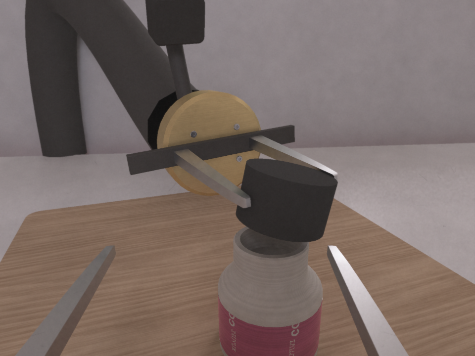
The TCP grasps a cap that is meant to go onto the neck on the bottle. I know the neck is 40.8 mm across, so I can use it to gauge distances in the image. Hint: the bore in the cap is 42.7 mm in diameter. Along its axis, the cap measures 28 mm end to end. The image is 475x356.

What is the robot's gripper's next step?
Swing the cap's tail end 10.9° left and 5.6° closer to the camera, pivoting on its lower end. Shift the cap 4.1 mm left and 3.5 mm farther from the camera. Then slide it straight on.
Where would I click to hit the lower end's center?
(279, 221)
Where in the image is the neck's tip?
(270, 238)
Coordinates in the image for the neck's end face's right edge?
(307, 240)
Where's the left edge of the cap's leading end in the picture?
(235, 212)
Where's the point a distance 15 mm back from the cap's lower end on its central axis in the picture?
(285, 194)
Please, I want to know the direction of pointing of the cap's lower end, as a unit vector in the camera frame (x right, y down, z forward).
[-0.19, 0.95, 0.25]
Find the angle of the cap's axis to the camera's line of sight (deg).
70.1
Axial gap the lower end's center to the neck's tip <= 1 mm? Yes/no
no
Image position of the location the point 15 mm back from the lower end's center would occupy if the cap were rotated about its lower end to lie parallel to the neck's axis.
(280, 194)
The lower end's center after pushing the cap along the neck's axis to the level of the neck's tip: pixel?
(278, 242)
